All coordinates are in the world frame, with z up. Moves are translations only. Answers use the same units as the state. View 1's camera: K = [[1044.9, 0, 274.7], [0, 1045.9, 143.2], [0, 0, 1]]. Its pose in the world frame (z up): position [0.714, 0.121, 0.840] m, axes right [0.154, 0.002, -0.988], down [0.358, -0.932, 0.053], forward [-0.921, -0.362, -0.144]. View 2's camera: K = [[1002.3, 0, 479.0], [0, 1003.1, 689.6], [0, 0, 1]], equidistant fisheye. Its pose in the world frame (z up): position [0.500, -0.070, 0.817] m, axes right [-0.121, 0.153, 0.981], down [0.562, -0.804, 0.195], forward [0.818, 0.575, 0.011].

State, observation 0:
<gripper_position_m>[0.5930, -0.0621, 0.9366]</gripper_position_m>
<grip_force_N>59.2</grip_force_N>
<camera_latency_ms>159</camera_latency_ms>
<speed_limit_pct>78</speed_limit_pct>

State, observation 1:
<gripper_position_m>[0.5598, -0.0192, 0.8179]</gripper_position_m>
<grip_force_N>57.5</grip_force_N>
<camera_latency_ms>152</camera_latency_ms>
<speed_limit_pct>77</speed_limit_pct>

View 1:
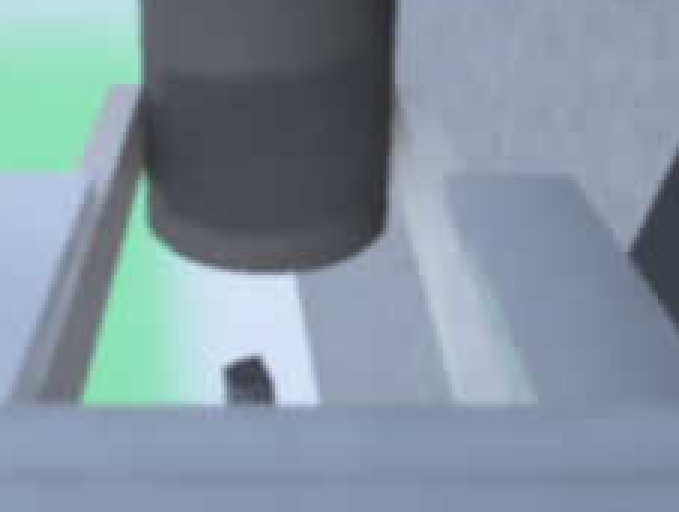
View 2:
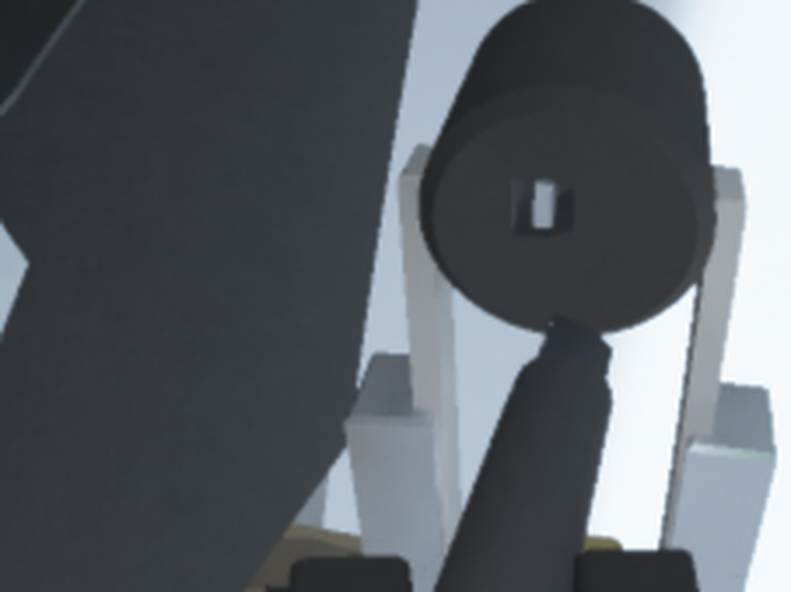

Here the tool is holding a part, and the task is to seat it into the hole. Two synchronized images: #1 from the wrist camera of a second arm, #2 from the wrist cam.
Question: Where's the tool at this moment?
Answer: [0.5598, -0.0192, 0.8179]
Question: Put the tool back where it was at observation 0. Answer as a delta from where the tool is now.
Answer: [0.0332, -0.0429, 0.1187]
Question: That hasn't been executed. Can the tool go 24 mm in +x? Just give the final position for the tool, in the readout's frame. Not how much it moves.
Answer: [0.5838, -0.0192, 0.8179]
